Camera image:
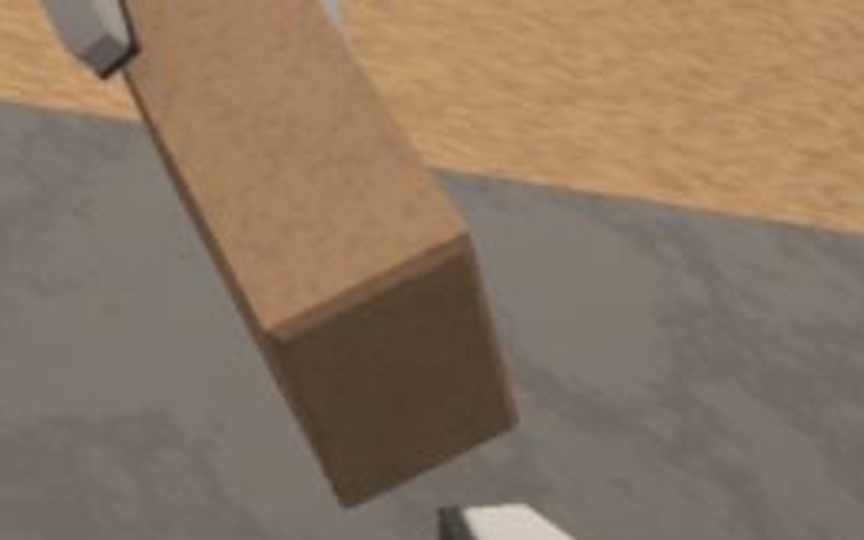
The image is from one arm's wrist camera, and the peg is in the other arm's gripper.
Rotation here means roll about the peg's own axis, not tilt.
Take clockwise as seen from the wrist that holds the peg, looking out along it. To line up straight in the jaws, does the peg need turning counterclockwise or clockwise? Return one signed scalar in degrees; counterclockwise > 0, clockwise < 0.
-24
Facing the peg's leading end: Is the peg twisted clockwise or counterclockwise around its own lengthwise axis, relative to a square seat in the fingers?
clockwise
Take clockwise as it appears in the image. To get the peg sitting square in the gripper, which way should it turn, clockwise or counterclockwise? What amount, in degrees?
24 deg counterclockwise
